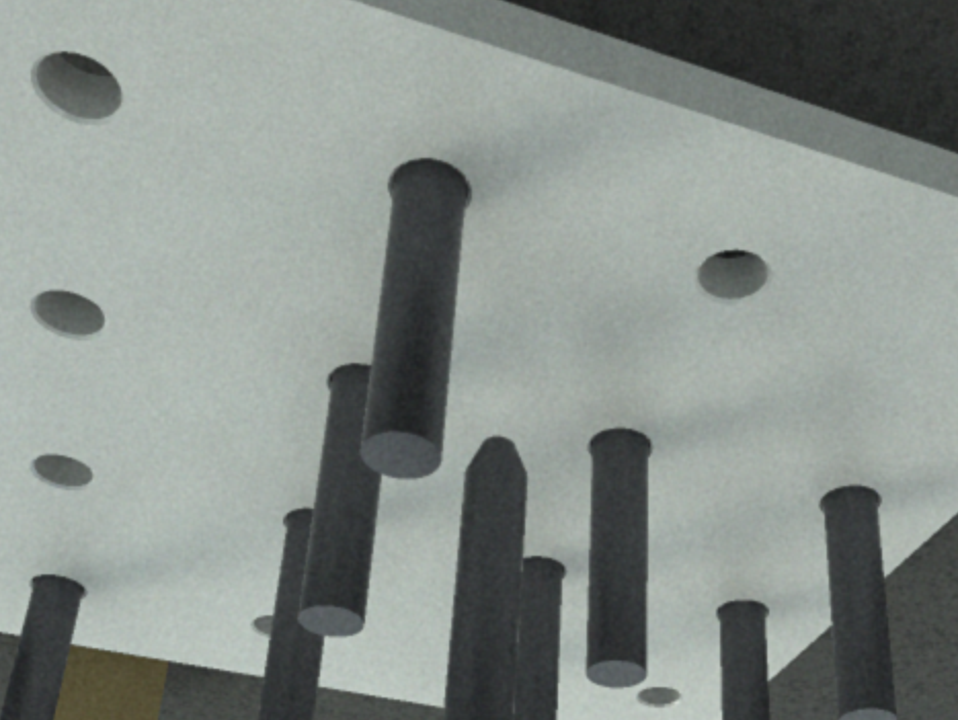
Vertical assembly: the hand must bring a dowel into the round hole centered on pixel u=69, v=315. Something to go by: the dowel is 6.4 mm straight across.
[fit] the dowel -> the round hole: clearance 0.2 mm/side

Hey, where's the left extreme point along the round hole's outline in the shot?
(33,308)
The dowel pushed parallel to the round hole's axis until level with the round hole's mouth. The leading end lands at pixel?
(503,376)
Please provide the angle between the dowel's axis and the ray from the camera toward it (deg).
50
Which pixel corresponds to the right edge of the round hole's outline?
(104,322)
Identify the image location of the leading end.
(498,447)
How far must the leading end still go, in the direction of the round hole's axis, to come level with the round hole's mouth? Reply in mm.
9 mm
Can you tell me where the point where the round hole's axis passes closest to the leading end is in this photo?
(50,388)
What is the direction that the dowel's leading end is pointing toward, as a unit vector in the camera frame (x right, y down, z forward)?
[0.02, -0.85, 0.53]
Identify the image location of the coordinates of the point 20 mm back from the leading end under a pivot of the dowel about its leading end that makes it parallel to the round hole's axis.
(486,618)
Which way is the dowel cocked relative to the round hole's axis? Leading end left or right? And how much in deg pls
1° right
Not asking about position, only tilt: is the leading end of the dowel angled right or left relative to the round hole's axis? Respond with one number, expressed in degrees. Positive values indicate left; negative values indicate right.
-1
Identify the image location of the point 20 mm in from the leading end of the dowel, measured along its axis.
(486,610)
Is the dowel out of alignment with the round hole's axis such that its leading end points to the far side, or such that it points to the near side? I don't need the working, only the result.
Far side
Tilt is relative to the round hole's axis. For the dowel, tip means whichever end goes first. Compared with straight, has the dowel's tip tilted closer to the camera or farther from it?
Farther from the camera.
